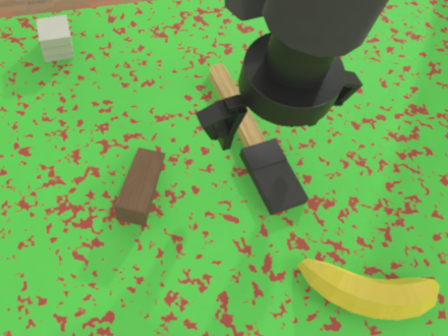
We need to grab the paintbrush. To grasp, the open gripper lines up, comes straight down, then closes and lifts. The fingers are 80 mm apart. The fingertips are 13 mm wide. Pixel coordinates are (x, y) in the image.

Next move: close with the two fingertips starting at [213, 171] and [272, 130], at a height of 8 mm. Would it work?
Yes.
